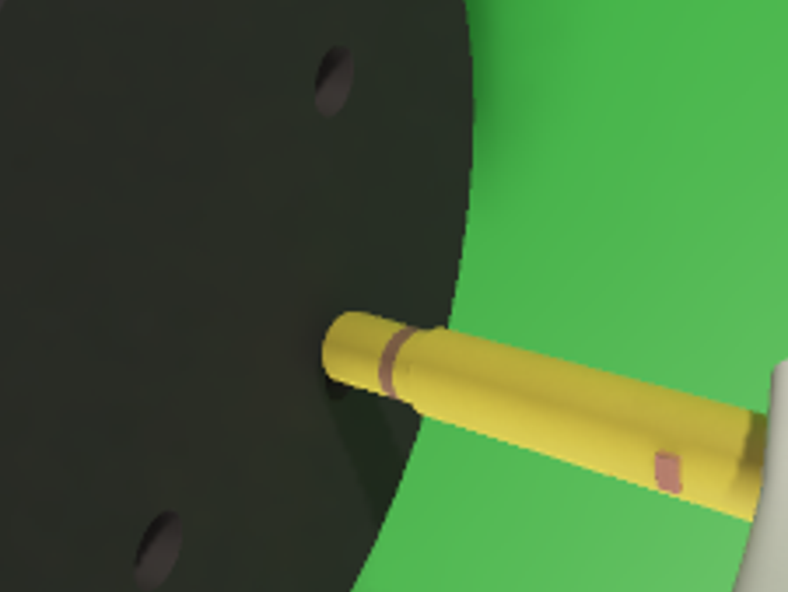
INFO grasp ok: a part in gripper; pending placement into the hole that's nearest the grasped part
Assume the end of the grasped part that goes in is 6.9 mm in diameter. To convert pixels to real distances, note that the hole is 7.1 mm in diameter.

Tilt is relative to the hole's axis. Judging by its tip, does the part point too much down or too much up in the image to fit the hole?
up
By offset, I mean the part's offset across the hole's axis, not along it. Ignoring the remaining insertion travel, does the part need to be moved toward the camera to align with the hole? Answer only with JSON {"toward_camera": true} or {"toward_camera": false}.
{"toward_camera": false}
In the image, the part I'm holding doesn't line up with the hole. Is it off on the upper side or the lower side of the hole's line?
upper
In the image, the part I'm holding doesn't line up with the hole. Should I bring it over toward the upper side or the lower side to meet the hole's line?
lower
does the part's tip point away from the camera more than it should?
yes
